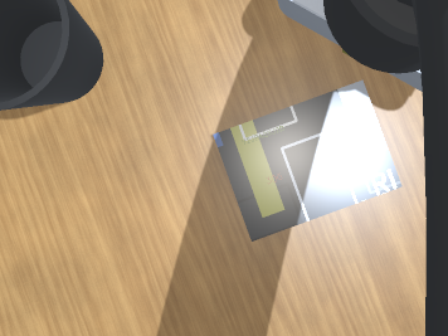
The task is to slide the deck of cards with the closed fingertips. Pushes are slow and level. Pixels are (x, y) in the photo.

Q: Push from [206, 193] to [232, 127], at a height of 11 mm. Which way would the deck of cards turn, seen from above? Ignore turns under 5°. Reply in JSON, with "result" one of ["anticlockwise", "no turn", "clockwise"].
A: {"result": "clockwise"}

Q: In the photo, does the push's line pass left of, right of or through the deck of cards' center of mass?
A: Left of it

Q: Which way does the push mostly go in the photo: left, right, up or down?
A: up
